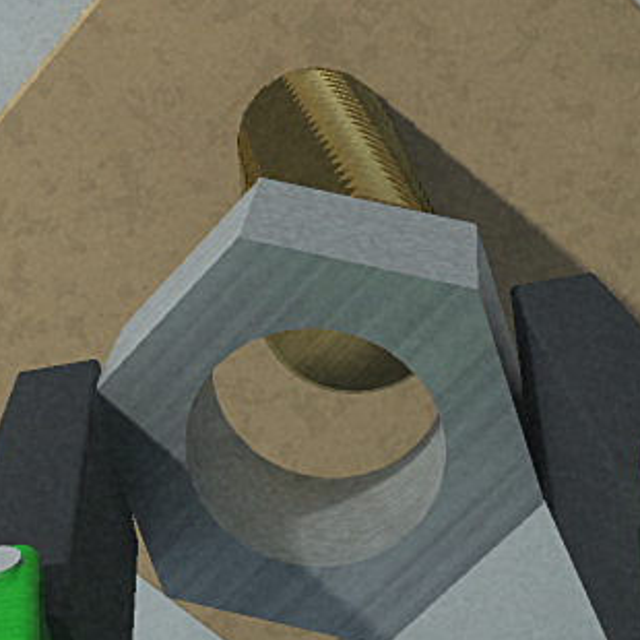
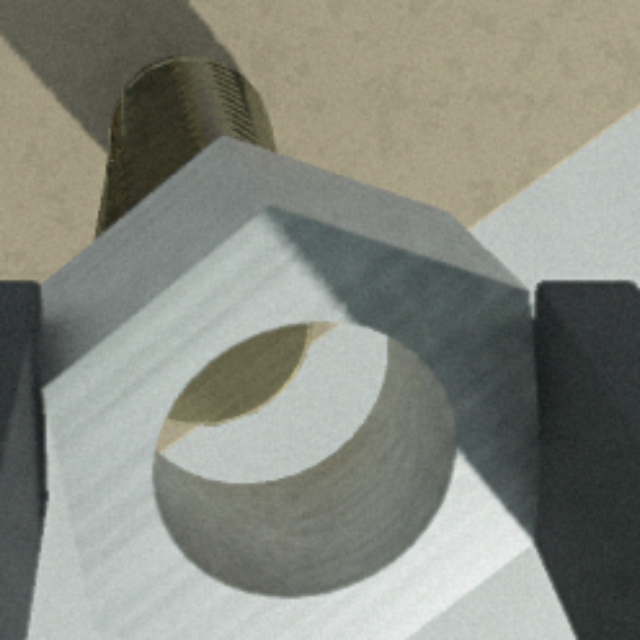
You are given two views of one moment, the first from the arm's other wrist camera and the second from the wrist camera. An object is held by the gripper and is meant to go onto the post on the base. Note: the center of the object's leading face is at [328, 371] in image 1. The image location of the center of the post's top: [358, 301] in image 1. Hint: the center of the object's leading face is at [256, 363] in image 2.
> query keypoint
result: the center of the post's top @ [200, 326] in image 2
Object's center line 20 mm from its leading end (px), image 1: [314, 448]
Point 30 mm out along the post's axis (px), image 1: [386, 399]
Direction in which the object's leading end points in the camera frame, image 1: [0.14, -0.37, 0.92]
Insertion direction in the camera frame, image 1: [0.00, -0.35, 0.94]
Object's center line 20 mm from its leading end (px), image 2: [305, 462]
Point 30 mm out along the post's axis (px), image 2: [207, 461]
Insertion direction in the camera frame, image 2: [0.00, -0.38, 0.93]
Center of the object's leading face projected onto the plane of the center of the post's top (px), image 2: [248, 307]
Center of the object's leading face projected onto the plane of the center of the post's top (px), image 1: [318, 326]
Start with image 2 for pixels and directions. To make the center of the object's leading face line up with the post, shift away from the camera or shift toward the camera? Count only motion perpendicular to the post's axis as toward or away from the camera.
Away
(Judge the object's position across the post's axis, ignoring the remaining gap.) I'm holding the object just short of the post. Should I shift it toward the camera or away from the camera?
I should shift it away from the camera.
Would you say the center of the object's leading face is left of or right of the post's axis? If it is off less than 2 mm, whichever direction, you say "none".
Right
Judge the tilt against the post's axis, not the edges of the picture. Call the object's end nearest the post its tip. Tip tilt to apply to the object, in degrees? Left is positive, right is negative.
-8.1°
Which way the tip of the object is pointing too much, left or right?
It points too much to the left.
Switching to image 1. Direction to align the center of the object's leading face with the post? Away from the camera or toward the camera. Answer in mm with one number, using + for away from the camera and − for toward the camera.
-1.8
